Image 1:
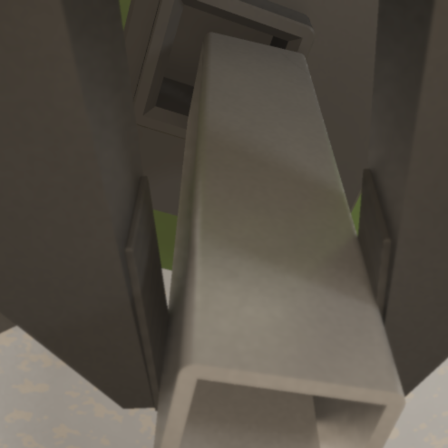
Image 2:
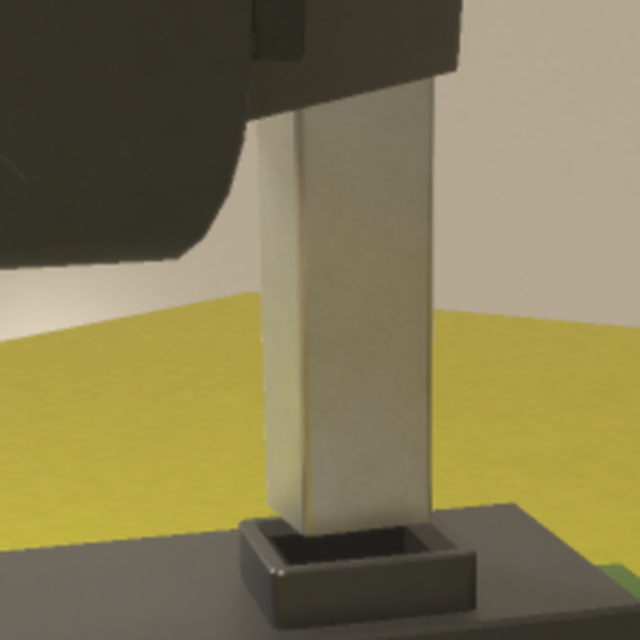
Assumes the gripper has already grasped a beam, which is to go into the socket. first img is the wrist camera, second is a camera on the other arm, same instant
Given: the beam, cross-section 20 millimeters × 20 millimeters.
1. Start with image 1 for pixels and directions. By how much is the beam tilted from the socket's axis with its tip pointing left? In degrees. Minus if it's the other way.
-1.1
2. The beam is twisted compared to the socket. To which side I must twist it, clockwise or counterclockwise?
Clockwise
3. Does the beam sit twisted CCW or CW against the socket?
It sits twisted 6.0° CCW.
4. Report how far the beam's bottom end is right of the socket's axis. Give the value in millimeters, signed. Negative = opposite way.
+4.6
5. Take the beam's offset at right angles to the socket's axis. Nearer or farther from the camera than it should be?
farther
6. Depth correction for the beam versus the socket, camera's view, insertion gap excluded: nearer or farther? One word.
nearer
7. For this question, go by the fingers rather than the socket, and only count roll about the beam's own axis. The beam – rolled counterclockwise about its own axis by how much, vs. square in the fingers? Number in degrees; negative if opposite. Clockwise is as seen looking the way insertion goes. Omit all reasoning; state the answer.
-15.3
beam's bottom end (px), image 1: x=245, y=92
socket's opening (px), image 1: x=220, y=77
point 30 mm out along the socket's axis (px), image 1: x=223, y=142
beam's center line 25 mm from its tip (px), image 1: x=249, y=147
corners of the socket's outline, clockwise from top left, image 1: x=183, y=7, x=289, y=44, x=253, y=140, x=154, y=110
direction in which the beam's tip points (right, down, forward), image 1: [-0.05, -0.59, 0.81]
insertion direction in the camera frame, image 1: [-0.07, -0.58, 0.81]
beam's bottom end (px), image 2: x=347, y=512
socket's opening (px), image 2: x=352, y=535
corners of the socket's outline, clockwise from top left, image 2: x=269, y=523, x=404, y=511, x=441, y=546, x=296, y=561
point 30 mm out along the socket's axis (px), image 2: x=347, y=328
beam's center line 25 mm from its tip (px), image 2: x=345, y=343
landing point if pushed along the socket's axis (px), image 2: x=348, y=525
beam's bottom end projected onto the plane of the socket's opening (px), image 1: x=244, y=88
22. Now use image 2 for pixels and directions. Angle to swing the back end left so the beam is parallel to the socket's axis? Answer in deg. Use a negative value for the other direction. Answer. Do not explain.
+0.9
